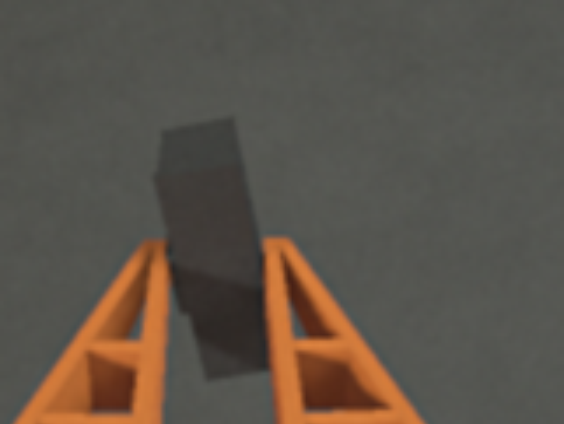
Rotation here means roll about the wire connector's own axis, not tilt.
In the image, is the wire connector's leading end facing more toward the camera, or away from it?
away

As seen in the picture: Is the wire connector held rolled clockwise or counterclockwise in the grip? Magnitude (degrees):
11° counterclockwise

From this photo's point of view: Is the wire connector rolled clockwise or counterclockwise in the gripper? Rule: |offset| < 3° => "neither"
counterclockwise
